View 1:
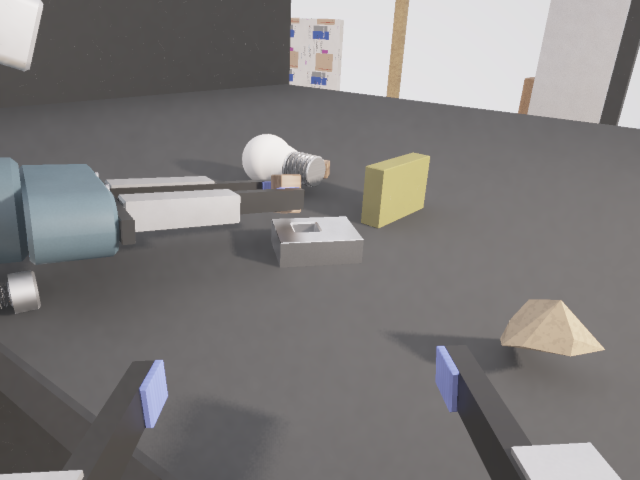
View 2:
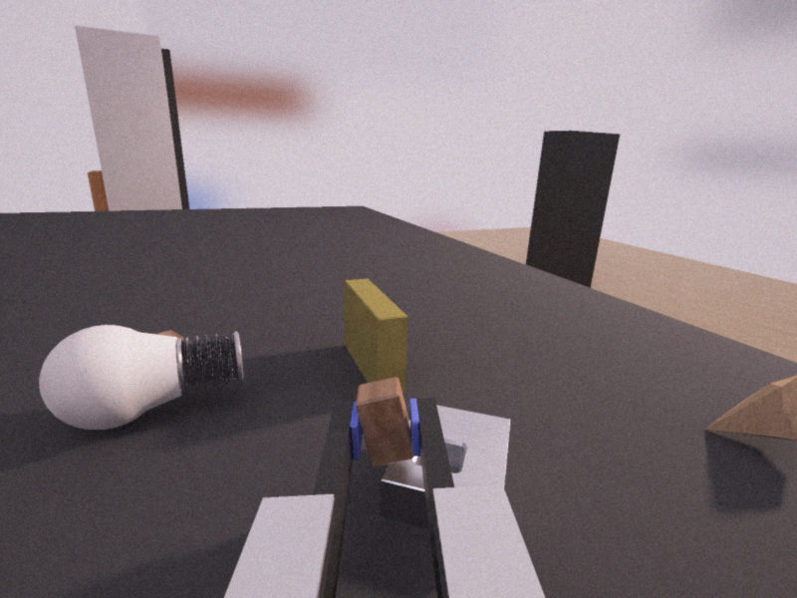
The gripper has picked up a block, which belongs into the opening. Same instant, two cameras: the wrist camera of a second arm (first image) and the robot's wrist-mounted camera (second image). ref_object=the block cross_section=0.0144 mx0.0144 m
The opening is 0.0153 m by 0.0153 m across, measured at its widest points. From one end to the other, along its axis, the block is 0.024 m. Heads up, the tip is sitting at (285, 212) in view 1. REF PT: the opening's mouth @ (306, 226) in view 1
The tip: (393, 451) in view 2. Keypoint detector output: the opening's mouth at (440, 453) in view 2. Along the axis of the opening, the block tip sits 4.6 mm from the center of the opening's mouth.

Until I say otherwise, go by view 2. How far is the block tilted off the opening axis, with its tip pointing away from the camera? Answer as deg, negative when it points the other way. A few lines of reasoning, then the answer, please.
Tip at (393, 451)
20 mm back along its center line: (380, 399)
If it were straight, that would be at (395, 401)
The difference has a component of 2.5 px away from the camera
At about 1.7 px/mm, that's 2.5 / 1.7 = 1.5 mm
Its back end leans asin(1.5 / 20) = 4° that way, so its tip points toward the camera
Final answer: -4
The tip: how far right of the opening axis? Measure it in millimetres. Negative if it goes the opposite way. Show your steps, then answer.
Tip at (393, 451), opening at (440, 453)
Gap along the axis ≈ 4.6 mm
Pushed straight in, it lands at (393, 462)
Its miss has a component of 46.7 px left
Scale that way ≈ 2.85 px/mm
Offset = 46.7 / 2.85 = 16.4 mm
Final answer: -16.4
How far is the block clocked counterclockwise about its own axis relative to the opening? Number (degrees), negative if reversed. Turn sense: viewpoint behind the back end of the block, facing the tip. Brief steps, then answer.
Across its tip, its midline runs from (375, 455) to (411, 447)
Matched to the opening, that would run from (376, 452) to (411, 451)
So it's rolled about 19° counterclockwise
Final answer: 19
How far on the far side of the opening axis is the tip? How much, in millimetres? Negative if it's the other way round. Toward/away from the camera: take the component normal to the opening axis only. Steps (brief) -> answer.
View 2: tip at (393, 451), opening at (440, 453)
View 1: tip at (285, 212), opening at (306, 226)
Let g be the gap along the axis, d the offset away from view 2's camera, and s the offset to the right in view 2
s ≈ -16.3 mm
In view 2 it looks -1.5 mm out along the axis: 0.78 g + 0.62 d + 0.04 s = -1.5
In view 1 it looks -13.1 mm across the axis (right is positive): 0.91 d + 0.41 s = -13.1
Solving: g = 4.5 mm, d = -7.1 mm
Final answer: -7.1
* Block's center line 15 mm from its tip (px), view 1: (285, 188)
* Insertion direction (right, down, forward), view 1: [-0.05, 0.92, 0.39]
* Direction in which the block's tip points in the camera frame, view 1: [0.00, 0.99, 0.13]
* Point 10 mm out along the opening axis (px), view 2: (442, 429)
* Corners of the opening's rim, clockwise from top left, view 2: (424, 435), (464, 444), (458, 472), (414, 462)
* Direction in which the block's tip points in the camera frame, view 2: [0.22, 0.95, 0.24]
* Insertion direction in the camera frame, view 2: [-0.04, 0.94, 0.33]
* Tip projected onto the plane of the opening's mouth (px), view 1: (285, 219)
